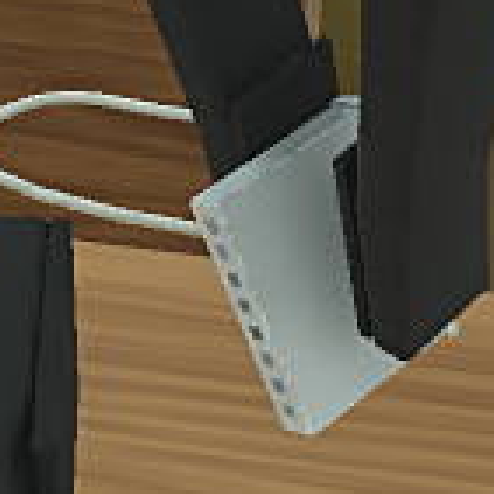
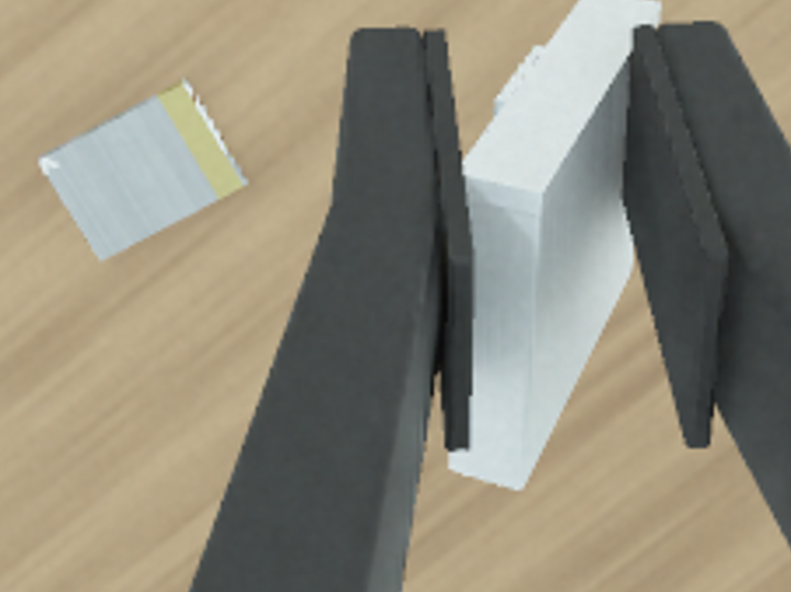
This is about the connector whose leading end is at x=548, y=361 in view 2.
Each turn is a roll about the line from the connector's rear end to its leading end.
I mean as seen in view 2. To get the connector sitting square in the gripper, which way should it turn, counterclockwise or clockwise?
counterclockwise
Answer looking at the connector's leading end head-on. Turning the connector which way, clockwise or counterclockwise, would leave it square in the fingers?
clockwise
